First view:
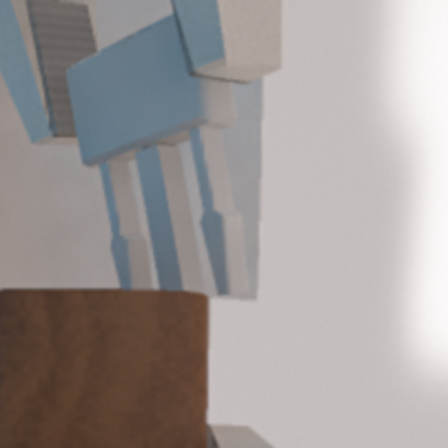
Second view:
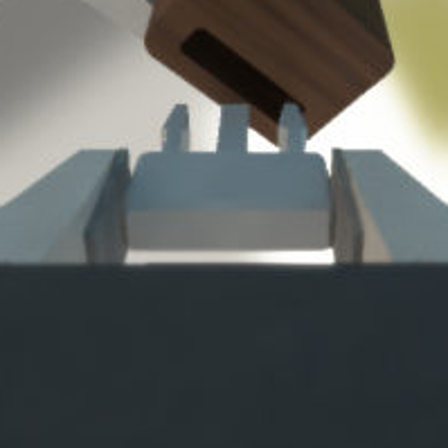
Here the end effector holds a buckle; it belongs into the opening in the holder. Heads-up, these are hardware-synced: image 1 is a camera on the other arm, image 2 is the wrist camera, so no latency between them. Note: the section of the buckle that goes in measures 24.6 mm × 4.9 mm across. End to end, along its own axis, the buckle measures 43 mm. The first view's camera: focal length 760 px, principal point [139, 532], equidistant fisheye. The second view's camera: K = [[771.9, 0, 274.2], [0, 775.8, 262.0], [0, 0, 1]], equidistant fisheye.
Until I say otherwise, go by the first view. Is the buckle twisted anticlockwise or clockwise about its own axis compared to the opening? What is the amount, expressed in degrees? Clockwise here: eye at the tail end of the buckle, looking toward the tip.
anticlockwise, 42°
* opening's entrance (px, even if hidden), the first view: [148, 313]
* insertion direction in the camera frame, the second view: [0.00, -0.71, 0.70]
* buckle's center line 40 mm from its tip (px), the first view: [139, 59]
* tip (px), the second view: [235, 116]
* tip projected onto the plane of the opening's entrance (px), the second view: [236, 108]
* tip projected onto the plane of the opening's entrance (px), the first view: [184, 317]
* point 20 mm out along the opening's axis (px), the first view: [150, 188]
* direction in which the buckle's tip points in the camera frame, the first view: [0.17, 0.94, 0.28]
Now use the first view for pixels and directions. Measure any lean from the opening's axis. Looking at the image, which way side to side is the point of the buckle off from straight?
Right
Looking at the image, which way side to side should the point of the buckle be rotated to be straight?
Left
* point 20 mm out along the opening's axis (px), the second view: [240, 146]
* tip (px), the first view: [184, 301]
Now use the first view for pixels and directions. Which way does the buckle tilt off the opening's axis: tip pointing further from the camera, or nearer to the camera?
further
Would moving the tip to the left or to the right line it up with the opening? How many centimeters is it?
left, 0.55 cm
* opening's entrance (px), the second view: [244, 79]
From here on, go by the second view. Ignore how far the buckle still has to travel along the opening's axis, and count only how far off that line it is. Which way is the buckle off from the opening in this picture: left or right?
left
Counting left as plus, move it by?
-1.1 mm
